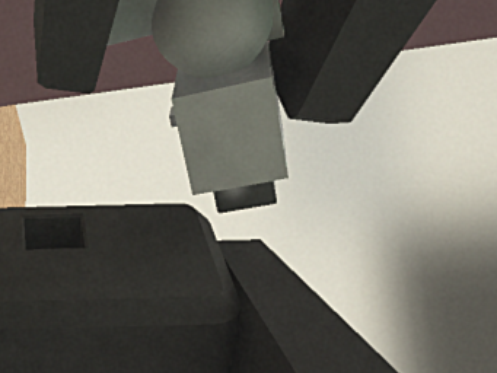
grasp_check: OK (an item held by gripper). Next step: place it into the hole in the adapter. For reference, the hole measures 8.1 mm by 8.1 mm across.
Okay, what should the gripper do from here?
Swing the item's tail end 17 deg right and 7 deg closer to the camera, pivoting on its tip. Turn it 13 deg counterclockwise, as seen from its tail end. Shift the item 25.8 mm left and 4.8 mm closer to the camera. Then push it straight in.

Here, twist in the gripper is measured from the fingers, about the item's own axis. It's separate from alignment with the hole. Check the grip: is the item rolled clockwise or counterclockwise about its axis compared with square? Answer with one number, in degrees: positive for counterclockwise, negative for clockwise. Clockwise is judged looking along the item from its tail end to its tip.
-17

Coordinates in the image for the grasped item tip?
(247, 197)

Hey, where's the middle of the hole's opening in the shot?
(53, 231)

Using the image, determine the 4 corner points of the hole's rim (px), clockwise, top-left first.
(23, 216), (80, 215), (85, 246), (25, 248)

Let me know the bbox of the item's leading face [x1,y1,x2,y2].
[217, 181, 277, 214]

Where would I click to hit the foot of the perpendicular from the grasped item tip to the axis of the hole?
(54, 202)

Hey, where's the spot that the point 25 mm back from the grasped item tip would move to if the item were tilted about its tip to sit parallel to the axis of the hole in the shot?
(276, 16)

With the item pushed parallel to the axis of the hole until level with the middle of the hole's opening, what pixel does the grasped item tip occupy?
(242, 226)
